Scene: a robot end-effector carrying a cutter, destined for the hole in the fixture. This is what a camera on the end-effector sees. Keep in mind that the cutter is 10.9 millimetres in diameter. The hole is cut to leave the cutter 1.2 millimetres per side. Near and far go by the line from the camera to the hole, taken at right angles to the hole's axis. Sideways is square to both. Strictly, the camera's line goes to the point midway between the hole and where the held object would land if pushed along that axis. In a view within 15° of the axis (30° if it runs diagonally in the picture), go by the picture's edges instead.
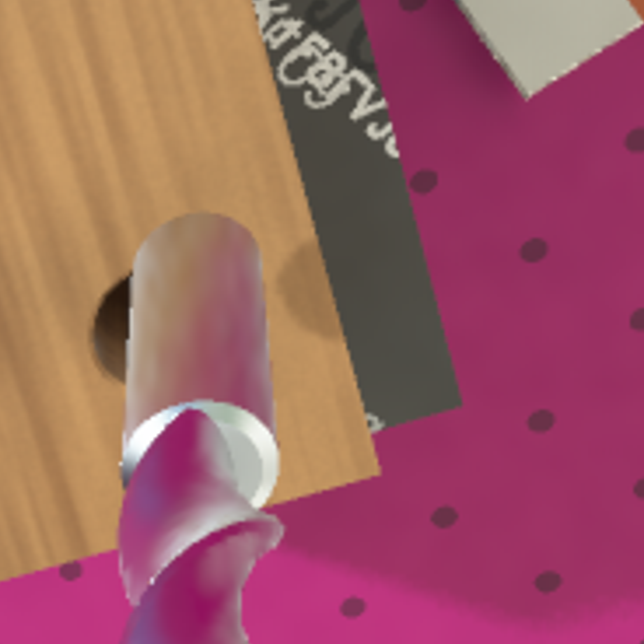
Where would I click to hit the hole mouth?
(167, 329)
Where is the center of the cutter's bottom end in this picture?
(196, 266)
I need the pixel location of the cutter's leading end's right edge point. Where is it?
(246, 251)
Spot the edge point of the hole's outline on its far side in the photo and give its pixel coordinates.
(183, 390)
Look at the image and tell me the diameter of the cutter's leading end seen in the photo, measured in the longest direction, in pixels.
104 px
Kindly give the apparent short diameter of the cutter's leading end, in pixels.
88 px
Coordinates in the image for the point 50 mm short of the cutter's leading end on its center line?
(198, 456)
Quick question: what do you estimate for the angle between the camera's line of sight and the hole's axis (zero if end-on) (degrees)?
19°
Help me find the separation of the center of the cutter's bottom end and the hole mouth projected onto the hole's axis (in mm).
8.5 mm
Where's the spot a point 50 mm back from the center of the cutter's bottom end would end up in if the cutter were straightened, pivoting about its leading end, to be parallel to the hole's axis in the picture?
(253, 460)
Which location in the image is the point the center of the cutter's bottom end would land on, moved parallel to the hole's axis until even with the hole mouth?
(188, 240)
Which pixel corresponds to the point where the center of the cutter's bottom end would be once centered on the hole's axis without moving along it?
(173, 358)
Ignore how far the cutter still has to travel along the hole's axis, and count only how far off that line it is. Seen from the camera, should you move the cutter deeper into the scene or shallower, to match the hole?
Deeper
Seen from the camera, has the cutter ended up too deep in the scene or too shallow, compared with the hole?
Too shallow
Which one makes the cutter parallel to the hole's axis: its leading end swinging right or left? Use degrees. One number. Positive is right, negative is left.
-4
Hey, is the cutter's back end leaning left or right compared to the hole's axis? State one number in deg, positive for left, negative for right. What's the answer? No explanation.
4
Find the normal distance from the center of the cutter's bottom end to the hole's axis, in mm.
9.0 mm
